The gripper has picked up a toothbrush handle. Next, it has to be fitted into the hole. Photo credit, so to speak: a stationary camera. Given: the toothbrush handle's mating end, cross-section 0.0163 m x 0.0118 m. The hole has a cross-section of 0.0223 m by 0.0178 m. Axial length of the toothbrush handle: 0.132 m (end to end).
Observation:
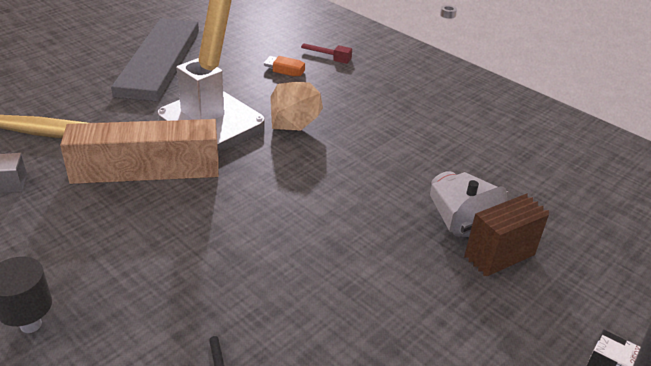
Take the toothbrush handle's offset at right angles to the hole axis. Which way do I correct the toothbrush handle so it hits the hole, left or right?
left
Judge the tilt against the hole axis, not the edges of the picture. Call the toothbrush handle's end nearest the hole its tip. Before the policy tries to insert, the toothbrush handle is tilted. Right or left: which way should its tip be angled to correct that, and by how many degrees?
Right, 14 degrees
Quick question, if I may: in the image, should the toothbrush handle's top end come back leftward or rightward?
It should come back 14° leftward.
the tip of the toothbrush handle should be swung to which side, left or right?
right
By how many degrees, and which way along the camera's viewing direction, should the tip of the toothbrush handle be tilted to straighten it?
13° away from the camera
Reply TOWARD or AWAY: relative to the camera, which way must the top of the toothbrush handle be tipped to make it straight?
TOWARD
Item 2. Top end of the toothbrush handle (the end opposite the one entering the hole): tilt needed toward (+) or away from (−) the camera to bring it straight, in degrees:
13°
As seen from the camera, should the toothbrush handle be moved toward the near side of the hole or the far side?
far
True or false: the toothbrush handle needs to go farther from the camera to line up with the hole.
True
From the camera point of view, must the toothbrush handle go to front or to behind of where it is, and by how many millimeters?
To behind, 12.1 mm
